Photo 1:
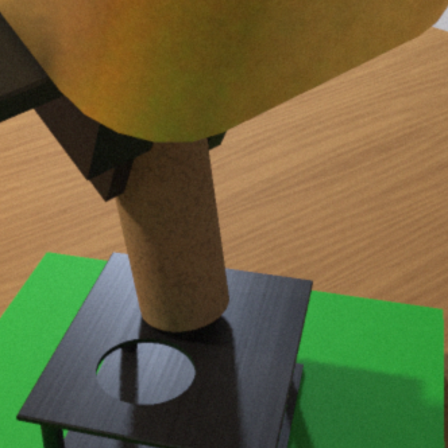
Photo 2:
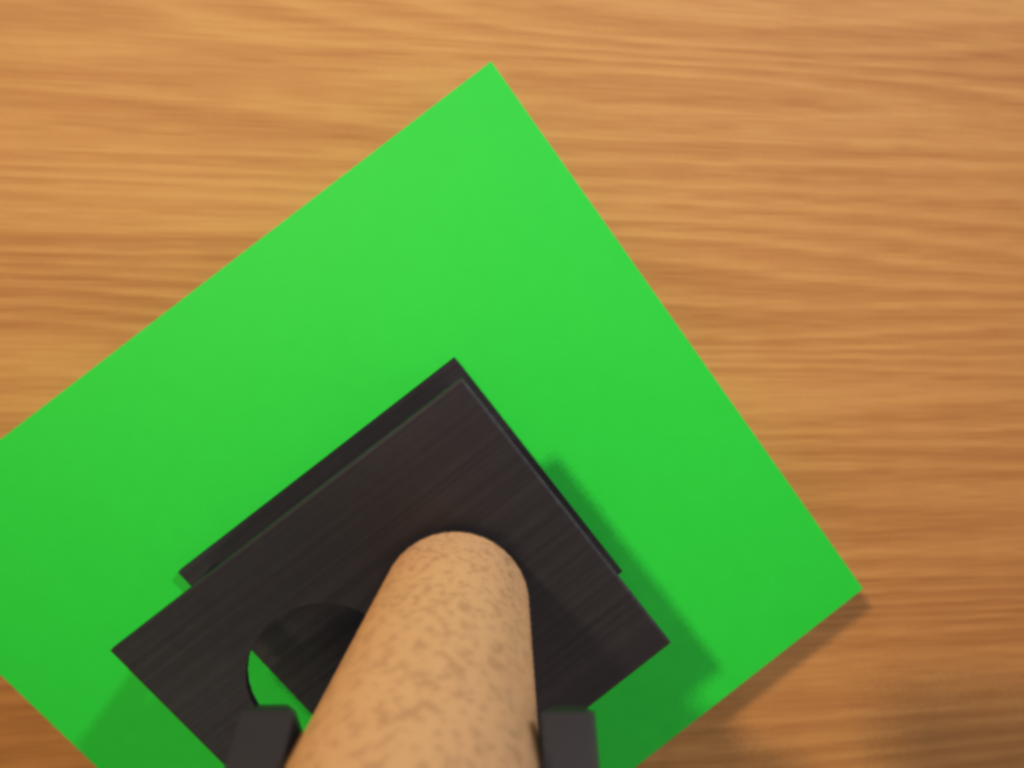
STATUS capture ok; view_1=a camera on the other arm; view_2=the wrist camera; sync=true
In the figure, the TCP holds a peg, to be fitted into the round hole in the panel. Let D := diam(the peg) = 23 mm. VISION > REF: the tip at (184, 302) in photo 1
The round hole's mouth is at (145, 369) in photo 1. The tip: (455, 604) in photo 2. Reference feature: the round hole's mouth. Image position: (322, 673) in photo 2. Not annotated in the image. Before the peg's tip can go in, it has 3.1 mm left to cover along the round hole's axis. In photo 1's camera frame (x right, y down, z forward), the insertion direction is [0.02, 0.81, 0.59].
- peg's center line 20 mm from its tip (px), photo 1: (172, 237)
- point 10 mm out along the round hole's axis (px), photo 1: (144, 336)
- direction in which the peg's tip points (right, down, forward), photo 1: [0.16, 0.80, 0.58]
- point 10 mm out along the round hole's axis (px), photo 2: (312, 710)
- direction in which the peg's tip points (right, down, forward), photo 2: [0.00, -0.06, 1.00]
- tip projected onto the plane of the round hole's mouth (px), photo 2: (454, 596)
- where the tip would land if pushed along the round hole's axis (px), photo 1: (184, 312)

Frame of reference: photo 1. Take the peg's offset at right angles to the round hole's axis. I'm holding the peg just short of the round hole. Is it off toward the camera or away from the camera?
It's off away from the camera.

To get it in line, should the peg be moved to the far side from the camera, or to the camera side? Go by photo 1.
To the camera side, 22.0 mm.

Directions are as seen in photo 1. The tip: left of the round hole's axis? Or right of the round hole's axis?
right

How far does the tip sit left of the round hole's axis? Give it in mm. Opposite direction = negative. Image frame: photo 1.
-9.8

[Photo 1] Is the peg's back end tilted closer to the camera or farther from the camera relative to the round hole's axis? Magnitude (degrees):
0 degrees
